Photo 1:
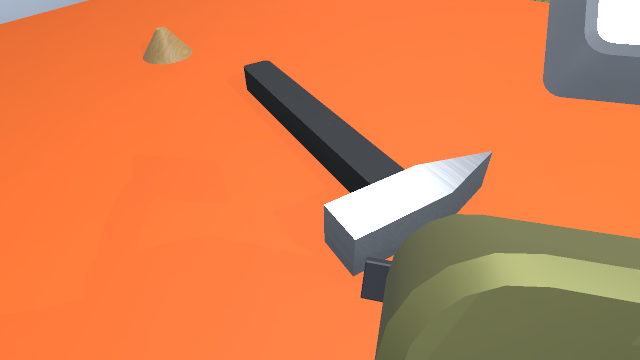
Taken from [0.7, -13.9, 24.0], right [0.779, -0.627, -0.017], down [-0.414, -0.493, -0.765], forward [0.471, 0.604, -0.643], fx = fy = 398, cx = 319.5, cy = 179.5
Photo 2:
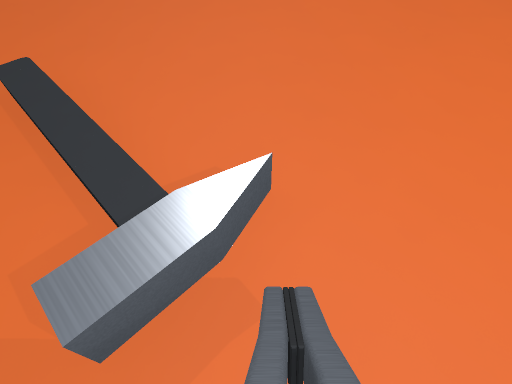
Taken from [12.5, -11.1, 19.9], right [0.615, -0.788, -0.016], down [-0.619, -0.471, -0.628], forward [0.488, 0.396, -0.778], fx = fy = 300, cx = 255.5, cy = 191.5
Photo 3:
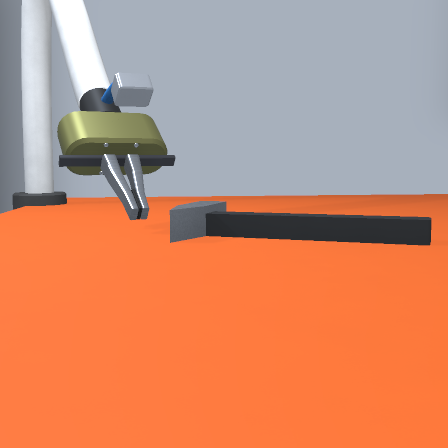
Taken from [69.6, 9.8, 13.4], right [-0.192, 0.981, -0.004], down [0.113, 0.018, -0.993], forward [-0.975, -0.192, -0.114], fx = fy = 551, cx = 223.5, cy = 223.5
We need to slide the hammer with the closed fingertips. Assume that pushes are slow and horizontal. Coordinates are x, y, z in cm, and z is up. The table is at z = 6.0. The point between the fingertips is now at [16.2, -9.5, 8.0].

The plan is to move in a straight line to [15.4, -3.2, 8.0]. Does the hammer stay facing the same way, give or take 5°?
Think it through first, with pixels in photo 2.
The push goes from [287, 305] to [164, 232].
In photo 2, it goes mostly left.
The center of mass is at [153, 233]. Projected to the push's height, it's at [149, 227].
The push's line passes through the center of mass.
Pushing left, through the center of mass, slides it with almost no turn.
Answer: Yes

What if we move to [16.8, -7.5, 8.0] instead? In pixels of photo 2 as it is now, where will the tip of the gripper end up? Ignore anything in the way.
[256, 264]
